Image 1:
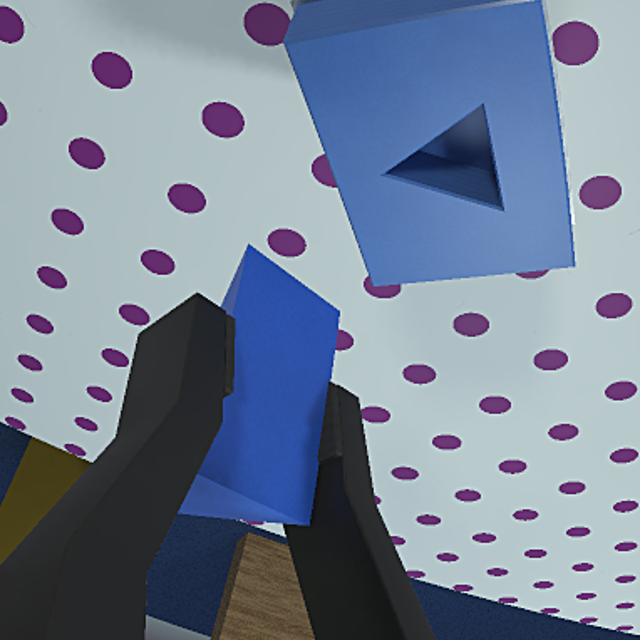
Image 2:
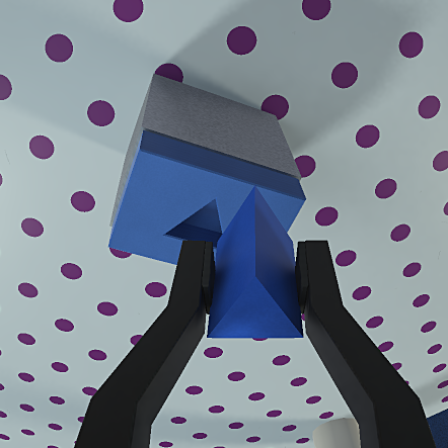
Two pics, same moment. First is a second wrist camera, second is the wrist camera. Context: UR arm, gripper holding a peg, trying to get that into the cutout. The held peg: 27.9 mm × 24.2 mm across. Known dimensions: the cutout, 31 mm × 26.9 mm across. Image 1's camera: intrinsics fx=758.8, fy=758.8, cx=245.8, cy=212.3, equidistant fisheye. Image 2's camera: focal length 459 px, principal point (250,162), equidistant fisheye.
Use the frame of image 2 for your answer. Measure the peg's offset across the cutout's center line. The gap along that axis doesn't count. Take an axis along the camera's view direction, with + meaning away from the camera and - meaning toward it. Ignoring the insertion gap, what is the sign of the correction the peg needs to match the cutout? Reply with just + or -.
+
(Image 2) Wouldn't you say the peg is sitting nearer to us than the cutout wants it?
Yes
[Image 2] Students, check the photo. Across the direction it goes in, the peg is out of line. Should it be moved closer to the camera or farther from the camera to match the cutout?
Farther
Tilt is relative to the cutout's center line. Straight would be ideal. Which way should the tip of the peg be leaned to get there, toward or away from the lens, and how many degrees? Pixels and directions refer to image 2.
Toward the lens, 4°
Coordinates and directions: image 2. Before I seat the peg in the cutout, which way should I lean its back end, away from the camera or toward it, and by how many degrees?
Away from the camera, by 4 degrees.
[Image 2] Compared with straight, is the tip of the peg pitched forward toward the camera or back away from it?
The tip is pitched back away from the camera.
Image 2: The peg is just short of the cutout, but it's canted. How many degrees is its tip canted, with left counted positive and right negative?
-7°
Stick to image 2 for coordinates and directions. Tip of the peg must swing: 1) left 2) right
1
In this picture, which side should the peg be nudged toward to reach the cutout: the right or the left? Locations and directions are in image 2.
It should be nudged toward the left.
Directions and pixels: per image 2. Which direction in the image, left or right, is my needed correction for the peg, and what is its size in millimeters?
Left, 22 mm
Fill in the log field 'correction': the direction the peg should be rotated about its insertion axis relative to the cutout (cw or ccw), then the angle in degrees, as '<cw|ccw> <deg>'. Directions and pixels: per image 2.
cw 23
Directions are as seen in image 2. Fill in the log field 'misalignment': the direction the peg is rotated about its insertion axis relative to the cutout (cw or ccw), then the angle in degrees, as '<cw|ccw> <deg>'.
ccw 23
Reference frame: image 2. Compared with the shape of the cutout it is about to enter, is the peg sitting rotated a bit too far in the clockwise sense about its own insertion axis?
No
